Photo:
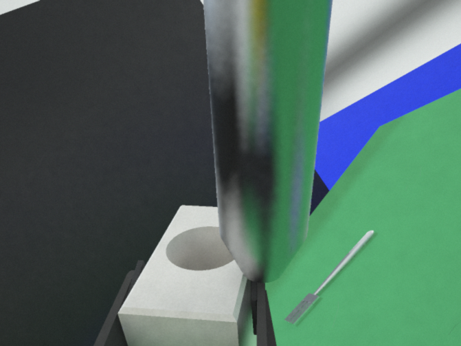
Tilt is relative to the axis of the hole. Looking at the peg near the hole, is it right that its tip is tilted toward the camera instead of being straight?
No

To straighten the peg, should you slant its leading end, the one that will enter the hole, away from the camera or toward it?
toward

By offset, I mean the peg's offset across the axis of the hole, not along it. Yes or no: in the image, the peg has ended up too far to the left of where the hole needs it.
No

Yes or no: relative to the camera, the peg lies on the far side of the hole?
No
